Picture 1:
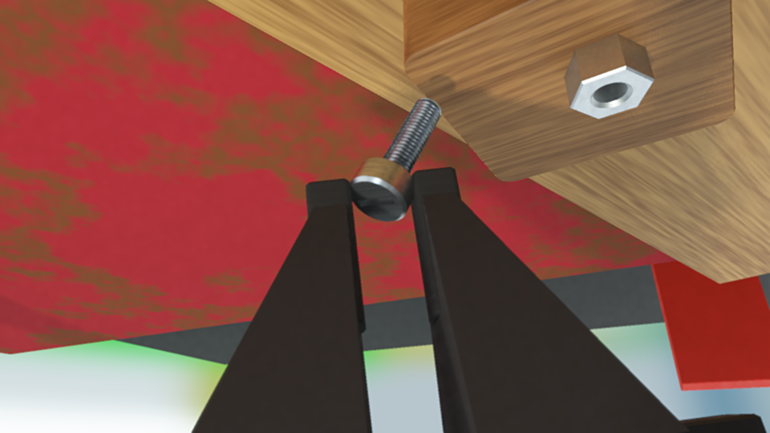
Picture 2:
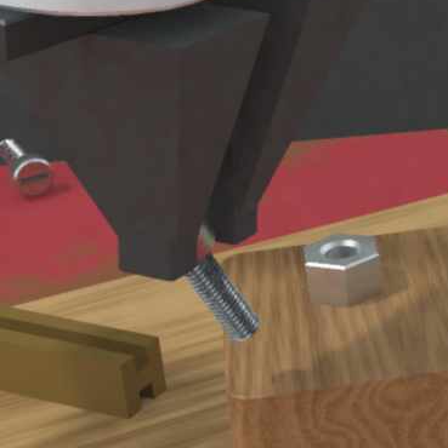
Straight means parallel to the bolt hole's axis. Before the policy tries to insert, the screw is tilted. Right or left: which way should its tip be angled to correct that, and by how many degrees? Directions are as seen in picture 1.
Left, 18 degrees

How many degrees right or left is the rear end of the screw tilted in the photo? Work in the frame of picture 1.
18° left.

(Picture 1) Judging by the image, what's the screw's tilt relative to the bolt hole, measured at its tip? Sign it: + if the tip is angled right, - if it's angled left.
18°

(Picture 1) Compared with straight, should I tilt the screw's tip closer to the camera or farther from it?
Closer to the camera.

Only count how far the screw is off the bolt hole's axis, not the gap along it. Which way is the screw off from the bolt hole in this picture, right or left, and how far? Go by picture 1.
Left, 36 mm

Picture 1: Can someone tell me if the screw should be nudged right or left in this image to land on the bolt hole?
It should be nudged right.

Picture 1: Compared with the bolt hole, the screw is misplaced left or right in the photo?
Left
